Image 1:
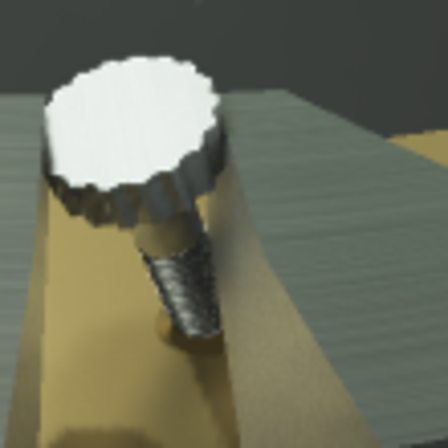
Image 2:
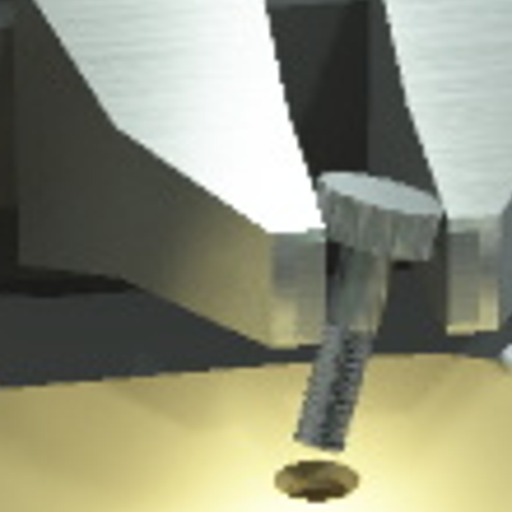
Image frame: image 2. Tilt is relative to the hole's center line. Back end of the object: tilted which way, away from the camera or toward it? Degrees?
Away from the camera, 14°

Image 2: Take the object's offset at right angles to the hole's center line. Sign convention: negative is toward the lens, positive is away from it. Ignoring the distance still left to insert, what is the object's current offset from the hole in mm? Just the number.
2.1

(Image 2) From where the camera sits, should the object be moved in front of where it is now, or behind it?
in front

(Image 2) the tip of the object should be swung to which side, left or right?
right

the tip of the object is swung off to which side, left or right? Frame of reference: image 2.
left

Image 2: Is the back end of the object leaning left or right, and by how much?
Right, 14°
